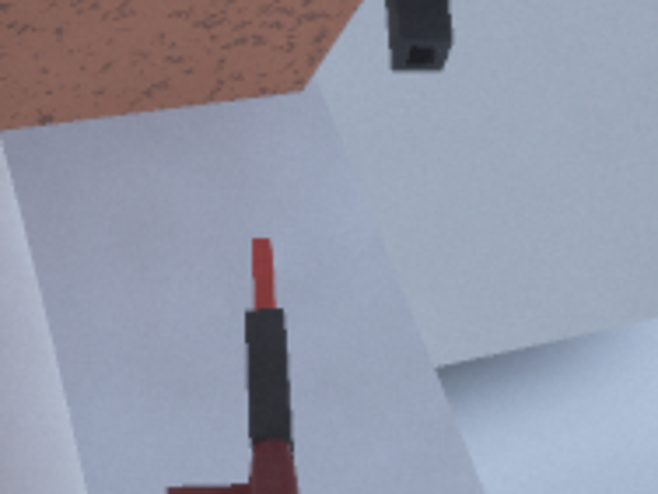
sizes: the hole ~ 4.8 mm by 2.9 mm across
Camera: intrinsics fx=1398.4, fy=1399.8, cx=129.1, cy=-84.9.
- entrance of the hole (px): [421, 56]
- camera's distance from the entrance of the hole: 15.4 cm
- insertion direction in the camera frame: [0.02, -0.85, 0.53]
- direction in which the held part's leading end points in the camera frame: [0.03, -0.68, 0.73]
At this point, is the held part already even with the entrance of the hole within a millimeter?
no
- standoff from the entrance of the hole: 10.8 mm
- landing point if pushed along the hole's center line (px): [259, 163]
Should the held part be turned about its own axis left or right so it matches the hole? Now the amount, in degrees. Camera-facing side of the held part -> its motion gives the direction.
Unclear from this view: probably between 26° left and 22° right. I'd look again from closer, or from another side.
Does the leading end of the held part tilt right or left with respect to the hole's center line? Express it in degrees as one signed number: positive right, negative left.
-2
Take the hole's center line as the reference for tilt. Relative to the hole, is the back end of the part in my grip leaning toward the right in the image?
Yes
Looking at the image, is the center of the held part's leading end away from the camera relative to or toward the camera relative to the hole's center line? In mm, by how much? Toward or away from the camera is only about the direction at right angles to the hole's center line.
28.2 mm away
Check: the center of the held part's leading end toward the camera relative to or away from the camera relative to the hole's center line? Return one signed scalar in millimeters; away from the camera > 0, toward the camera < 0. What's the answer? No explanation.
+28.2
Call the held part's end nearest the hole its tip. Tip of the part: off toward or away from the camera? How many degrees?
Away, 15°
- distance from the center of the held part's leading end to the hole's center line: 34.2 mm
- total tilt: 15°
